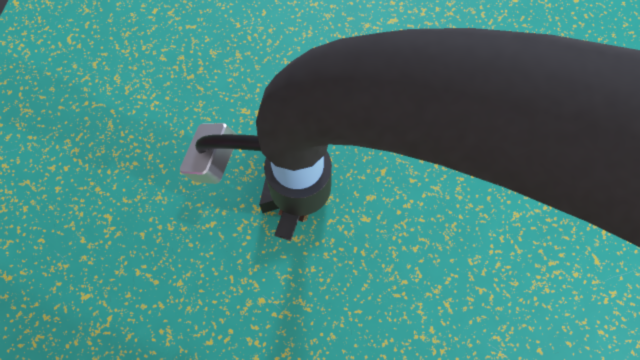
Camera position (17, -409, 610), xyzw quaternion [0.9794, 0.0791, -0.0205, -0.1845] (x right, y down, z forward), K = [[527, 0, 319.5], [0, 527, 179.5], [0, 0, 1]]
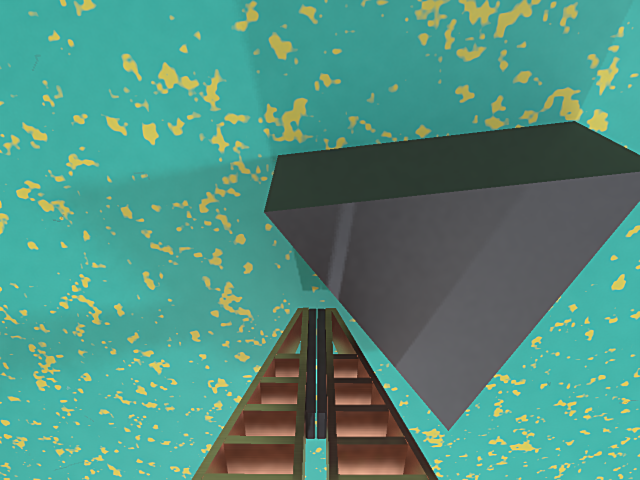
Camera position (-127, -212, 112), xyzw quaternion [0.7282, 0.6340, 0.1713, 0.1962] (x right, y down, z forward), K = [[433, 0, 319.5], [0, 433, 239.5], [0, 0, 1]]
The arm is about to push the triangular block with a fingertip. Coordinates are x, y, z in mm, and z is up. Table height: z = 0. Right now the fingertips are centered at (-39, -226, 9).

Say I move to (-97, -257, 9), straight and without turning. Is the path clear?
Yes.

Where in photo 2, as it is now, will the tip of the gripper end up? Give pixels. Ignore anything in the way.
(157, 154)

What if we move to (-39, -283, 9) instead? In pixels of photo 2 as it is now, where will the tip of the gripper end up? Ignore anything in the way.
(138, 340)
